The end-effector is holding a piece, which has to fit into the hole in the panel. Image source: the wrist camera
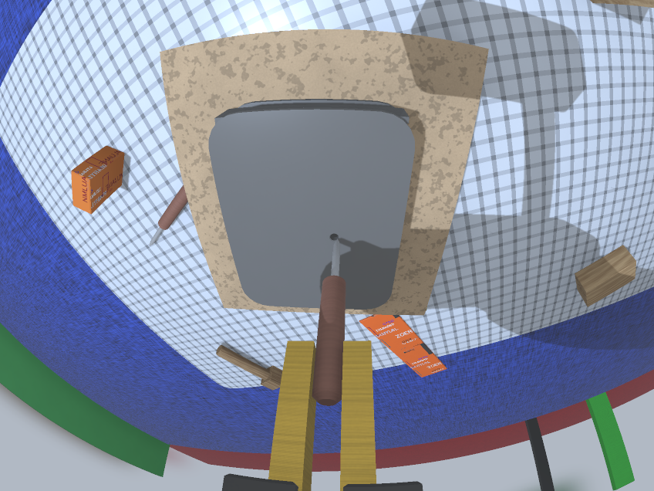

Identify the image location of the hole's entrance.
[334, 237]

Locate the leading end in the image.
[337, 239]

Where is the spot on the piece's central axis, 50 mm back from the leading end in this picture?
[331, 321]

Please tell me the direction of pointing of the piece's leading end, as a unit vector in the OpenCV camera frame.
[-0.02, -0.68, 0.74]

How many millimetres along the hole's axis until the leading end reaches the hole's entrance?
0.2 mm

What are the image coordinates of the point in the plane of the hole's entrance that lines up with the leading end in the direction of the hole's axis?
[337, 239]
